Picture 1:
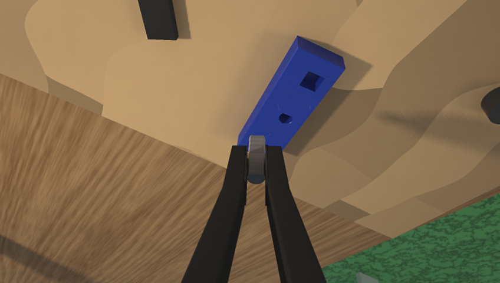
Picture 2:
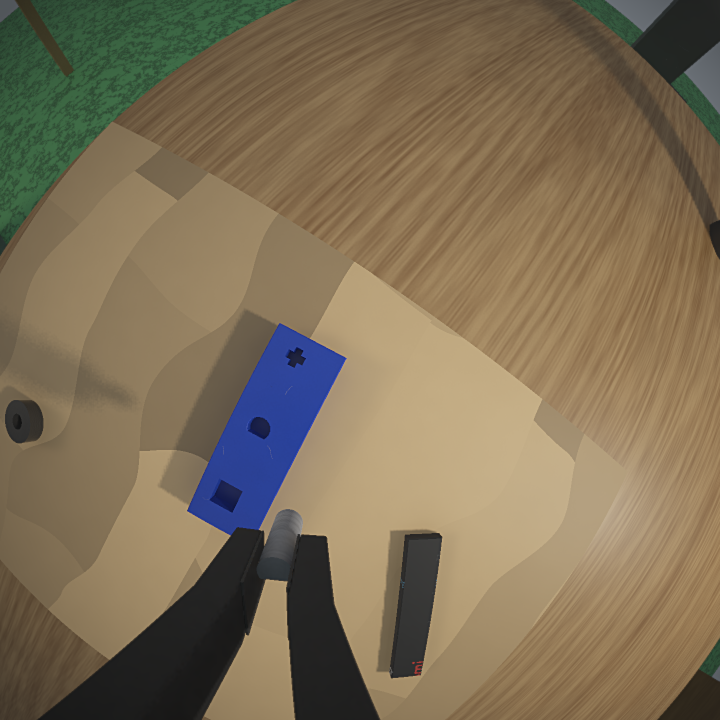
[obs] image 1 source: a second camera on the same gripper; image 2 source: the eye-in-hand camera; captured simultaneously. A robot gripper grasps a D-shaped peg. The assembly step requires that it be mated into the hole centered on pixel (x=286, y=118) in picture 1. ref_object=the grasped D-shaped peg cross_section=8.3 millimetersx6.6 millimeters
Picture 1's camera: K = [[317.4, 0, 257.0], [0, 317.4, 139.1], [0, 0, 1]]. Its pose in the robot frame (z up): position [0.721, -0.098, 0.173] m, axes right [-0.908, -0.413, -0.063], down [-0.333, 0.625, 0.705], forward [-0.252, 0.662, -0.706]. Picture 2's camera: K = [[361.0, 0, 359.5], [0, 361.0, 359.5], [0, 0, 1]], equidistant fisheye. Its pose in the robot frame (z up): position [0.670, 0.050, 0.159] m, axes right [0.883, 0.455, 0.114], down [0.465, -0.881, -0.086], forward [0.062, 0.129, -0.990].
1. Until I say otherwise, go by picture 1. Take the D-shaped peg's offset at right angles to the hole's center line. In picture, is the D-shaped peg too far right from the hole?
No
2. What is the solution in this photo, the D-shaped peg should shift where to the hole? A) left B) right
B
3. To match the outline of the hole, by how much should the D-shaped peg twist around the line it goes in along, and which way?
Clockwise, 24°.
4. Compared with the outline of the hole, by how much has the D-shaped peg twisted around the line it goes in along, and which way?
Anticlockwise, 24°.
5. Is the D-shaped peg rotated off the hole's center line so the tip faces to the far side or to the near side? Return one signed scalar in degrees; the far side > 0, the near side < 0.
+5
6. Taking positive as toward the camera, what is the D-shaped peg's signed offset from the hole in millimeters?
+22.6 mm
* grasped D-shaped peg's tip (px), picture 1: (257, 139)
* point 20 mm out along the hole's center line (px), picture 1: (286, 139)
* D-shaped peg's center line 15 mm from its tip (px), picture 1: (256, 158)
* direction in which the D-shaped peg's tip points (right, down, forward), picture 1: [0.02, -0.64, 0.77]
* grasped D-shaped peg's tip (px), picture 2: (288, 521)
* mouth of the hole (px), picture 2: (258, 428)
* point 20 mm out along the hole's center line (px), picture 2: (249, 434)
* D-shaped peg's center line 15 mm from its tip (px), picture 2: (282, 546)
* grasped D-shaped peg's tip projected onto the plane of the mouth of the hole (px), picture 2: (296, 485)
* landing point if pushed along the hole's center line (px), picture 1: (261, 89)
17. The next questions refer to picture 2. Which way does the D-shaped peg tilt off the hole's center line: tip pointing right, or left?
right
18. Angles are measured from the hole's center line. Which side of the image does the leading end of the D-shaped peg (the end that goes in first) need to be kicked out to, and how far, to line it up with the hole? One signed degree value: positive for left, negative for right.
3°
